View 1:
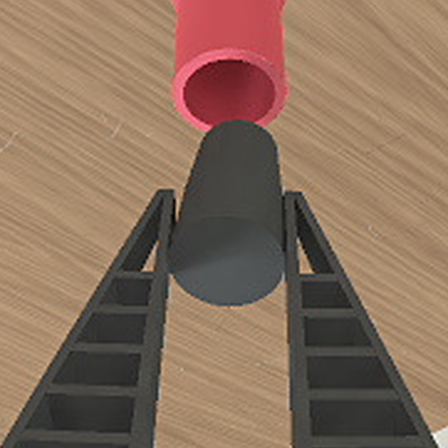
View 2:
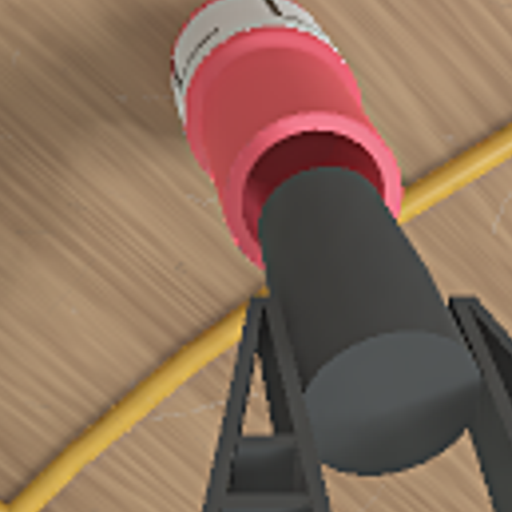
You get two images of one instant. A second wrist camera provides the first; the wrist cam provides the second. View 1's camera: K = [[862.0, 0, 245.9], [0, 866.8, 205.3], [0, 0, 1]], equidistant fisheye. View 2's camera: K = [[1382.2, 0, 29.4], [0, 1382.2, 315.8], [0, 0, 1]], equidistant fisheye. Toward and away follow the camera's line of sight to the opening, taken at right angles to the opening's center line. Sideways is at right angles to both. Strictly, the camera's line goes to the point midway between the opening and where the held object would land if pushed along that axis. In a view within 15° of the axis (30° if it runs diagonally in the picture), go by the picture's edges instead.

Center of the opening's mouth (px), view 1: x=229, y=95
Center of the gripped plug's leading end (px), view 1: x=238, y=153
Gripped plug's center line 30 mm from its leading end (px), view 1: x=229, y=235
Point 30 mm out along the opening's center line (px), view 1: x=229, y=188
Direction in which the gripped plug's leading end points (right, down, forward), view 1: [0.05, -0.59, 0.81]
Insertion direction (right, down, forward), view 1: [-0.02, -0.75, 0.66]
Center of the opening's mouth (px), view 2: x=314, y=200
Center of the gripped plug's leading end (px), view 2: x=321, y=221
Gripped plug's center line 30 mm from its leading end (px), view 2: x=373, y=359
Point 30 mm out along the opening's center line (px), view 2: x=351, y=279
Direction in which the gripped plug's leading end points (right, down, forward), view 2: [-0.05, -0.61, 0.79]
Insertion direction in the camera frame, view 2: [0.03, -0.42, 0.91]
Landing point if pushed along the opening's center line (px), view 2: x=302, y=181
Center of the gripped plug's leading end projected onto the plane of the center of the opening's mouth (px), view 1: x=237, y=104
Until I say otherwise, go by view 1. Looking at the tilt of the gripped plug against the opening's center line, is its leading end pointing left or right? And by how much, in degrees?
Right, 4°
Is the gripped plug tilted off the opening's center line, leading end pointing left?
No
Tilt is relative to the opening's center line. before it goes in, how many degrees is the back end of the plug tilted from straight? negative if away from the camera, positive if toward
+13°
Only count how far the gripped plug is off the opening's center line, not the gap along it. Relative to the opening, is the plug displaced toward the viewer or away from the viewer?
Away from the viewer
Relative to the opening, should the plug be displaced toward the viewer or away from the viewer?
Toward the viewer
